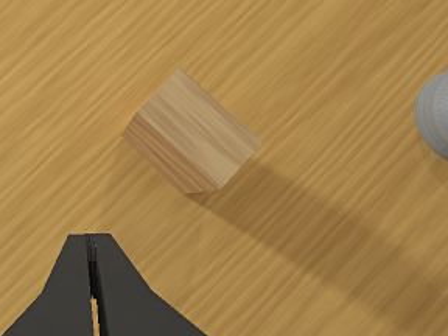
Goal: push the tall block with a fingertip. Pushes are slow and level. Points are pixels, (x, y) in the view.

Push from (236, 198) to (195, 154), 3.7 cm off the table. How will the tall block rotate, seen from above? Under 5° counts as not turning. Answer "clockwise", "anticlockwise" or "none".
none
